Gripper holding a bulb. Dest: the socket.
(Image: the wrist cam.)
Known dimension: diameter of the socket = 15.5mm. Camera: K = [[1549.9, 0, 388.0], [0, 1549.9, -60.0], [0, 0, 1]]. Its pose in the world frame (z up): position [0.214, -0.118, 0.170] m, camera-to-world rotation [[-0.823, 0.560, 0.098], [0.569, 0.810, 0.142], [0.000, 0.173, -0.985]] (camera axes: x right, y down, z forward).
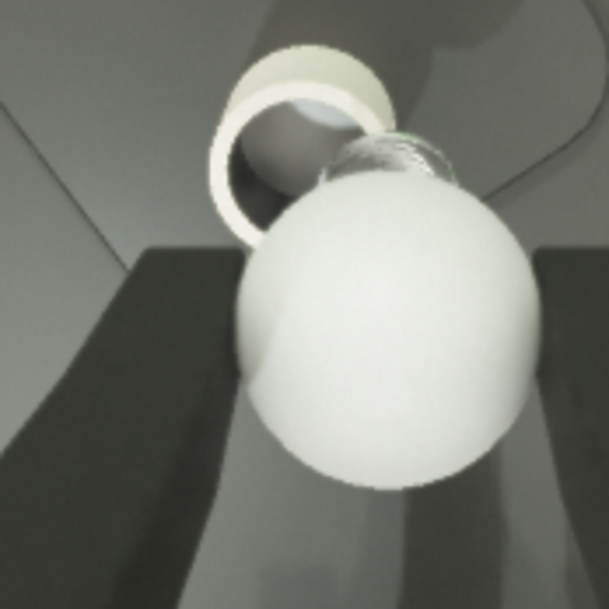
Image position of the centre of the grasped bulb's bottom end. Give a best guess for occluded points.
x=388, y=198

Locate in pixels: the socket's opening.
x=302, y=172

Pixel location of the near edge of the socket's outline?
x=308, y=98

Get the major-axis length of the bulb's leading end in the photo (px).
141

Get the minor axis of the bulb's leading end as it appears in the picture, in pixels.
134

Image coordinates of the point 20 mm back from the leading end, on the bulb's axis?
x=388, y=279

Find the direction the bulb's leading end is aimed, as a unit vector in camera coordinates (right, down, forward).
[0.00, -0.17, 0.98]

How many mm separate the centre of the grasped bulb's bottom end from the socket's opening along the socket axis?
9.7 mm

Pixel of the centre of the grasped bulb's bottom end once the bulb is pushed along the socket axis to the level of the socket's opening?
x=388, y=165

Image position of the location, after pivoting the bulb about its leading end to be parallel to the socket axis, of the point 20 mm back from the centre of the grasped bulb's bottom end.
x=388, y=279

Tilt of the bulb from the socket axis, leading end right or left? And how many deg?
0°

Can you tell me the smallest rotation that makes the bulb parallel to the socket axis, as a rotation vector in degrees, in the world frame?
[0, 0, 0]

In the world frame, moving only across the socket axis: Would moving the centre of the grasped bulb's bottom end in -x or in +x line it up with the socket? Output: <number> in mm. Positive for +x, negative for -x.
+7.5

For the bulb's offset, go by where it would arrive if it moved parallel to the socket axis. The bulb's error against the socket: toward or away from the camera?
Toward

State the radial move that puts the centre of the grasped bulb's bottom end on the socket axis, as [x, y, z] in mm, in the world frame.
[7.5, -4.4, 0.0]
